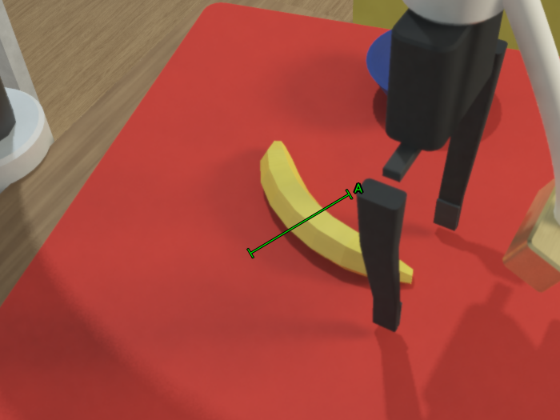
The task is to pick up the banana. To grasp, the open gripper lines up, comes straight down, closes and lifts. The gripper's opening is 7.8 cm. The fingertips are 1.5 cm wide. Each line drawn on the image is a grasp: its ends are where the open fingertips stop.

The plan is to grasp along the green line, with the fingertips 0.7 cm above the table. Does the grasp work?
Yes.
